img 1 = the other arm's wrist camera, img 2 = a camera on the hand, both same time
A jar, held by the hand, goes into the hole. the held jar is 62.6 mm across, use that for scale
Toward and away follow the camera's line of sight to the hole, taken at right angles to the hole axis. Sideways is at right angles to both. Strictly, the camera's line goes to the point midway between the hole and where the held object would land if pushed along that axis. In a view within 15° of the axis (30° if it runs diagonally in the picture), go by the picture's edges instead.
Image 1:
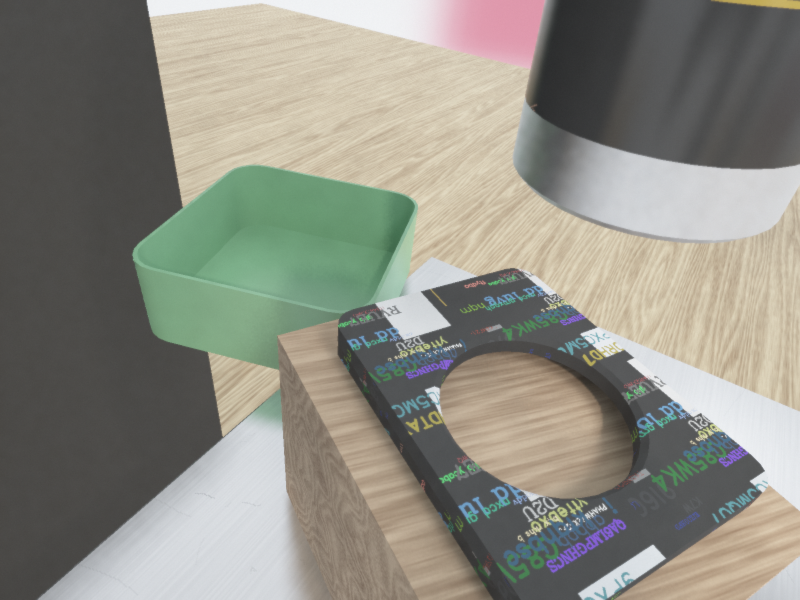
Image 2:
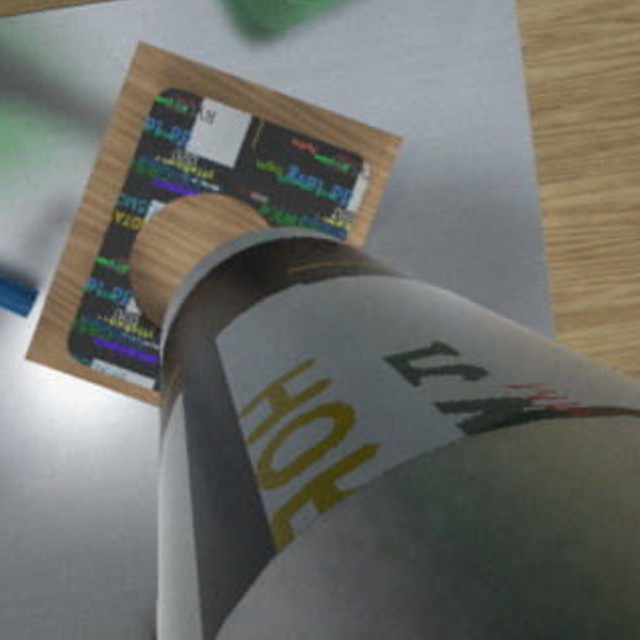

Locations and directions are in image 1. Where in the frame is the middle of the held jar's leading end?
(636, 182)
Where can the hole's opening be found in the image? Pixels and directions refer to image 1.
(539, 403)
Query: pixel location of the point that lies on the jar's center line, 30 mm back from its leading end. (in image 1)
(684, 52)
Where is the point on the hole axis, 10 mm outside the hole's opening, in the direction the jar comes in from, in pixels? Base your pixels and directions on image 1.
(547, 382)
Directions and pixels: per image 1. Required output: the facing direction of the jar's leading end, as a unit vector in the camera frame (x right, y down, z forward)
[-0.06, 0.79, 0.61]
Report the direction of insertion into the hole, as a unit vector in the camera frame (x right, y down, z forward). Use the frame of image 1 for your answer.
[-0.09, 0.78, 0.62]
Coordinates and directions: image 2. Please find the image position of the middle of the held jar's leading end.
(282, 347)
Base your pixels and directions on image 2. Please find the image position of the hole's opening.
(207, 272)
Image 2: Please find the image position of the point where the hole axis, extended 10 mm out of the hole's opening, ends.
(209, 279)
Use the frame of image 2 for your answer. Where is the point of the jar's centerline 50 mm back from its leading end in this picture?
(362, 474)
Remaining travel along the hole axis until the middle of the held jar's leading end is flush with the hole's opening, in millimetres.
74.0 mm
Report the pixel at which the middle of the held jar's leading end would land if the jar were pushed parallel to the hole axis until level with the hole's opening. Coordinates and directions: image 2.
(235, 270)
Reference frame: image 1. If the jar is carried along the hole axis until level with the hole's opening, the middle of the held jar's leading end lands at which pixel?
(552, 384)
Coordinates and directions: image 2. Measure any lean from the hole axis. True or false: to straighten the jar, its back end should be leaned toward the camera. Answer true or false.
false
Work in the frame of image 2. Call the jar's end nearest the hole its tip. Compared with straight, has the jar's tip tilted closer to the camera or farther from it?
Farther from the camera.
